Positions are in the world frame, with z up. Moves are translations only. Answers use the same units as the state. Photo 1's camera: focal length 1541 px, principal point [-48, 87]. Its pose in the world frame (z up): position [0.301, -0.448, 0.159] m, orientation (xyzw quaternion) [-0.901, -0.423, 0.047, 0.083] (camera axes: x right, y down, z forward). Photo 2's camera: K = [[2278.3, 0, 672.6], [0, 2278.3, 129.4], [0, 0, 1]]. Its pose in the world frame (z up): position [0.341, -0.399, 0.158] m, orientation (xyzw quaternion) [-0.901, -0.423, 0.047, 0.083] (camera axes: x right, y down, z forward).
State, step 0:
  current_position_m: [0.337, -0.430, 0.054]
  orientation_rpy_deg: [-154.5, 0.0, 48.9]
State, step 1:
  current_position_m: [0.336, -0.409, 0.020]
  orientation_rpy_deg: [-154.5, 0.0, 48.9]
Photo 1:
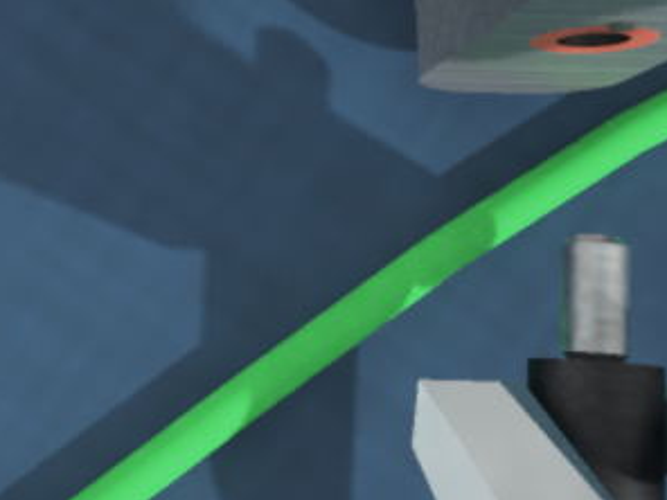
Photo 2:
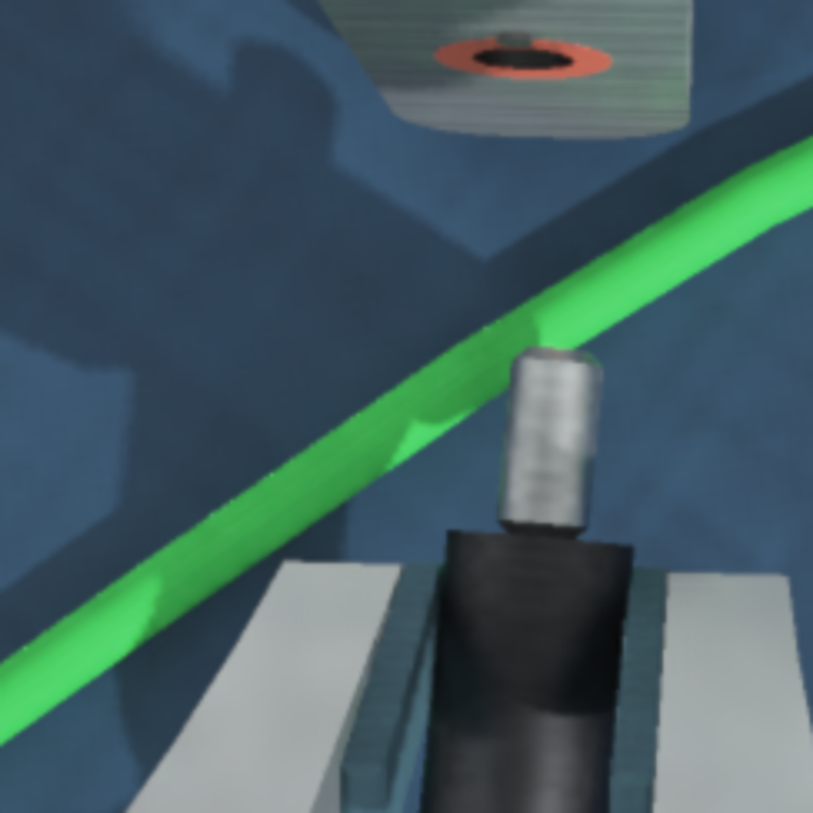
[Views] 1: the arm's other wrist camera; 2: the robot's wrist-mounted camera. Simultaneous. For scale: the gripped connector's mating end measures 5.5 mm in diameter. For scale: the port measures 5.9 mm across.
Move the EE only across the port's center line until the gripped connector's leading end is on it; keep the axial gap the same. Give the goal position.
[0.335, -0.411, 0.027]
